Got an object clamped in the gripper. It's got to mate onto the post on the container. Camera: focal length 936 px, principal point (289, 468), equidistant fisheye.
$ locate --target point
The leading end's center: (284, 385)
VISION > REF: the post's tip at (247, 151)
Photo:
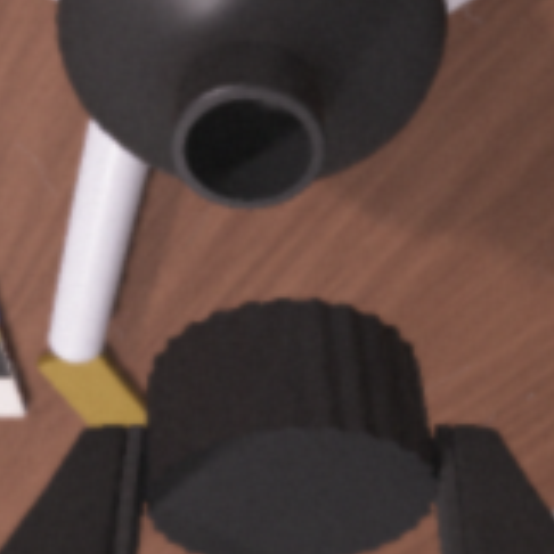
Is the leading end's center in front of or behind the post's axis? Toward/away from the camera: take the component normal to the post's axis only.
behind

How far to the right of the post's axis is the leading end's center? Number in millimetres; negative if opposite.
4.0

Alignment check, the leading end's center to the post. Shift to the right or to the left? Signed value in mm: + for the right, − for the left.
-4.0

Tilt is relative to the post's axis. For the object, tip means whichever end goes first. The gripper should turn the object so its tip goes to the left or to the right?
So the tip goes to the right.

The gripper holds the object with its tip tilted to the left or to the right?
The tip is tilted to the left.

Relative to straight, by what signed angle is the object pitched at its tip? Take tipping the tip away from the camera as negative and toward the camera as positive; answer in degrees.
+4.5°

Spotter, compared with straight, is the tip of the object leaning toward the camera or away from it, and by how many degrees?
Toward the camera, 4.5°

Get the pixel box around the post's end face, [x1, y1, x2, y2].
[169, 86, 326, 211]

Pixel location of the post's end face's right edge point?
(326, 152)

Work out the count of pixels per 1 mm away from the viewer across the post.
6.4

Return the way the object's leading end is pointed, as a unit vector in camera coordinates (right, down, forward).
[-0.06, -0.86, 0.50]

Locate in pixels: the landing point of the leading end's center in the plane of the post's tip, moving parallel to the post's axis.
(280, 161)
